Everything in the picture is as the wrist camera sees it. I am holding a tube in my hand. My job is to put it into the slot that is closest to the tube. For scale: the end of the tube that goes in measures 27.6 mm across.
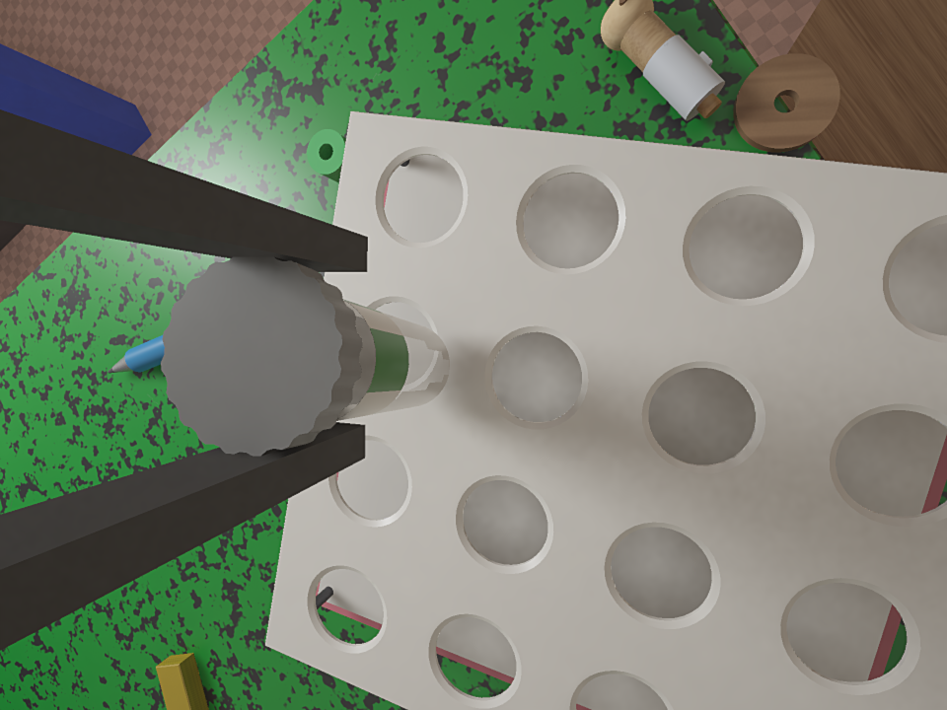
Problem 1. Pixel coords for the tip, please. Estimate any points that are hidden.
(410, 365)
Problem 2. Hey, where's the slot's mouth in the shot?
(393, 344)
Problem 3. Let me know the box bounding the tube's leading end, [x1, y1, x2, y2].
[375, 328, 446, 402]
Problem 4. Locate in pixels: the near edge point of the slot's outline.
(433, 338)
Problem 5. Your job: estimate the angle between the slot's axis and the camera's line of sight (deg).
25.6°
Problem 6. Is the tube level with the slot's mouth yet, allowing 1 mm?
No
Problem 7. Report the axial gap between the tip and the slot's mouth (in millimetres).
11.3 mm
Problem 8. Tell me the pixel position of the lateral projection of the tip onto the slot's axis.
(379, 345)
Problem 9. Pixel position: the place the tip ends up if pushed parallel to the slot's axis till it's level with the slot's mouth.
(423, 362)
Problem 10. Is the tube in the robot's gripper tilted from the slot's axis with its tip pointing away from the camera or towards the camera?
Away
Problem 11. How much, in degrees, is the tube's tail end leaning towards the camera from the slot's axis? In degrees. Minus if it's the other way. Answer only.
5.4
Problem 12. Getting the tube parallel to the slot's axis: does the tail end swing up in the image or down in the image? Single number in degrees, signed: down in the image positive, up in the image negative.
5.4
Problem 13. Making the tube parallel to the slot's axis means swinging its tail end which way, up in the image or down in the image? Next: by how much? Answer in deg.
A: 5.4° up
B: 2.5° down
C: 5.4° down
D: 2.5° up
C
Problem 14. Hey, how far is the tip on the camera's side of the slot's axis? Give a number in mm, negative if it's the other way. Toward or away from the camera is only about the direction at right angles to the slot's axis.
10.4
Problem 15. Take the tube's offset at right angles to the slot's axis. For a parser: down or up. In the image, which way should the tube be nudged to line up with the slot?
up
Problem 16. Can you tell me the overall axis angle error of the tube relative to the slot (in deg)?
7.6°
